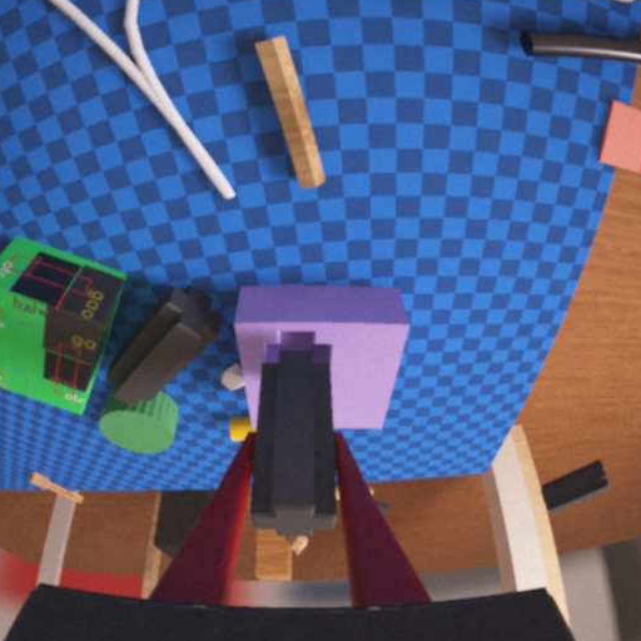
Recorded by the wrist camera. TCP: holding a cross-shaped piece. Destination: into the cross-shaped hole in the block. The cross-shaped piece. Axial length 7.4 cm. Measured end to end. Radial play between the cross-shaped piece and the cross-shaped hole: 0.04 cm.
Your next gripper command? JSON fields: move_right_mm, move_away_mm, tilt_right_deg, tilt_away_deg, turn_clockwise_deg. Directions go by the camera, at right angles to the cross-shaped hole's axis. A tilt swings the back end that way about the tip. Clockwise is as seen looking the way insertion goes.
{"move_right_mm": 0.0, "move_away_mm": 0.0, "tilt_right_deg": 0, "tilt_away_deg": 0, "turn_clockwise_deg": 0}
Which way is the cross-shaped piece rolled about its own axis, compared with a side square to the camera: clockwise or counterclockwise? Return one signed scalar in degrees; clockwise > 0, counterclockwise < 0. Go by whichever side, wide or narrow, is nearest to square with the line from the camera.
-1
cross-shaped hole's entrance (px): [296, 356]
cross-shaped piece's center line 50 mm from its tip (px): [294, 467]
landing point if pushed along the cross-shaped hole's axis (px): [296, 356]
